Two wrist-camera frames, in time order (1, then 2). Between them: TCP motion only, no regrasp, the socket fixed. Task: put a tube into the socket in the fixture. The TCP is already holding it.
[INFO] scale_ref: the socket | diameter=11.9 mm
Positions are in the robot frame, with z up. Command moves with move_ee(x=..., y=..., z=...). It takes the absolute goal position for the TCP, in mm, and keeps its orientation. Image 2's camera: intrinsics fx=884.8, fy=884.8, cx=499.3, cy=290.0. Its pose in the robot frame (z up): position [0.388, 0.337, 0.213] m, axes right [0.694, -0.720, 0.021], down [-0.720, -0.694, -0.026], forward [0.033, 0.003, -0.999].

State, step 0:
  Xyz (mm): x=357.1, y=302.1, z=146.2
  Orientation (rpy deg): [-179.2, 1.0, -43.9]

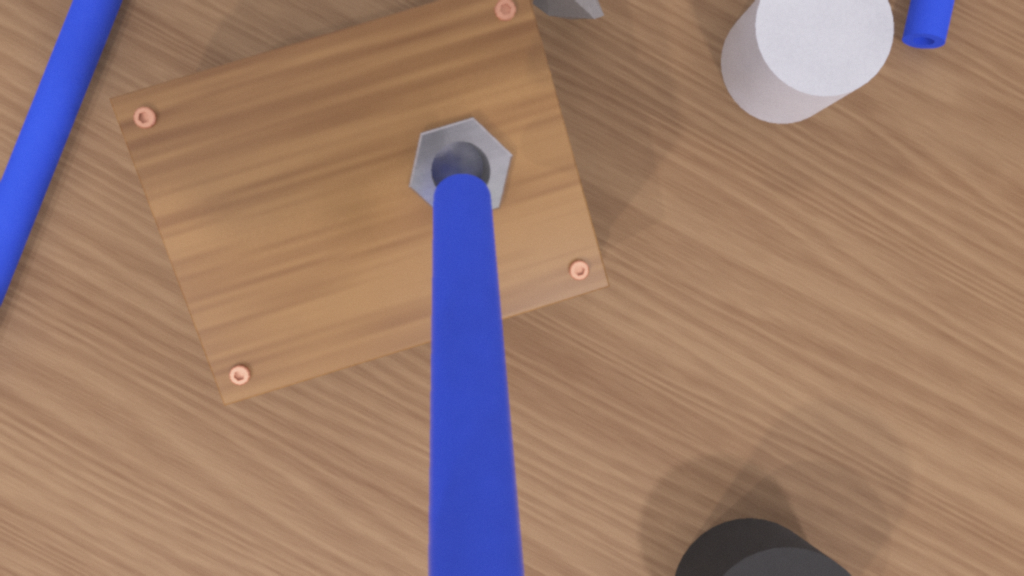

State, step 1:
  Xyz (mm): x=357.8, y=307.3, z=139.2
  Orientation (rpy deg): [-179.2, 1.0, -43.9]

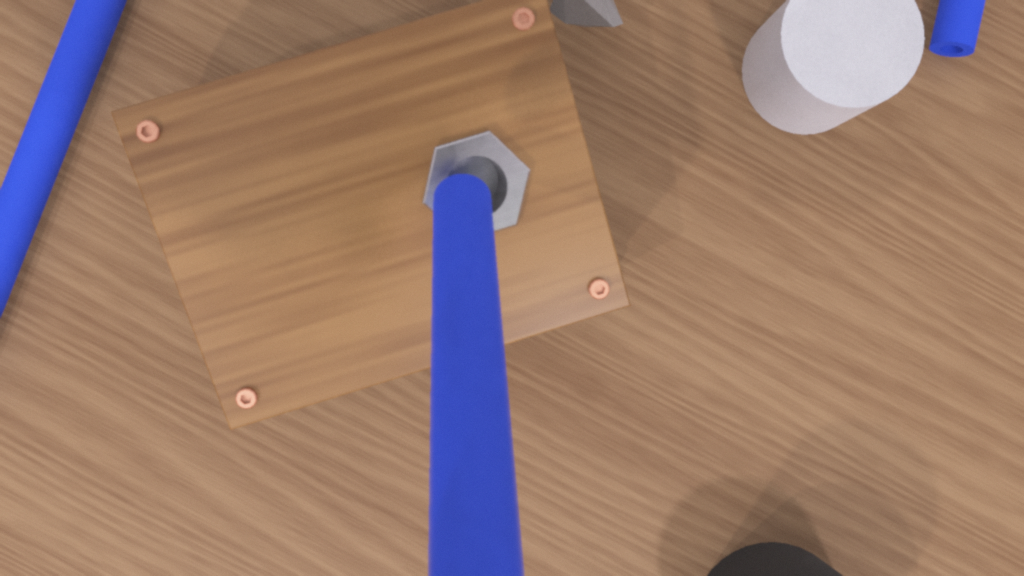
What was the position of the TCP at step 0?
x=357.1, y=302.1, z=146.2

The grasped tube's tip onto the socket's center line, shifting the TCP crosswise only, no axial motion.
move_ee(x=361.0, y=305.3, z=139.2)
